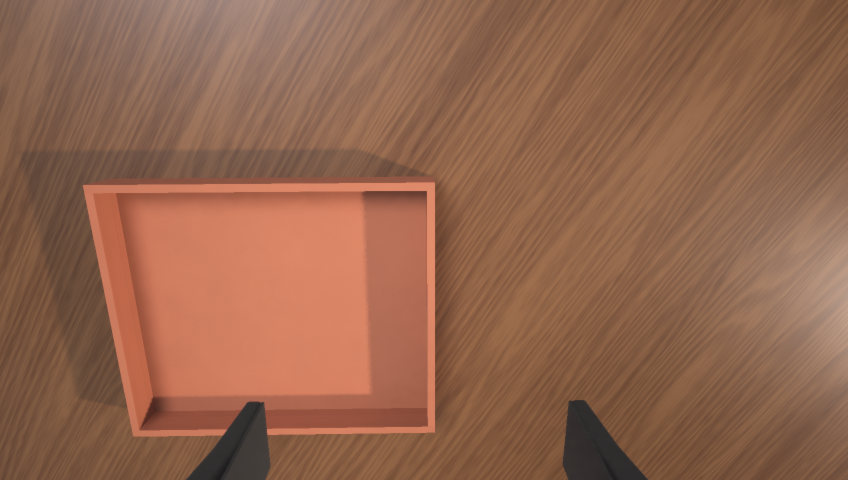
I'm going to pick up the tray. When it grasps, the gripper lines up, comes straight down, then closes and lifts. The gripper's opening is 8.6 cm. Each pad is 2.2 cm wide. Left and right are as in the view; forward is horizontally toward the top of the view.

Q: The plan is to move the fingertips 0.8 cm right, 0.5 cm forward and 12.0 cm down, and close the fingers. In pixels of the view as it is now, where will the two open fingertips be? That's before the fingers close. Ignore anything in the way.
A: (350, 274) and (512, 274)

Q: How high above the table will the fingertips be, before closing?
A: 1.3 cm

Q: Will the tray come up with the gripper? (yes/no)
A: yes
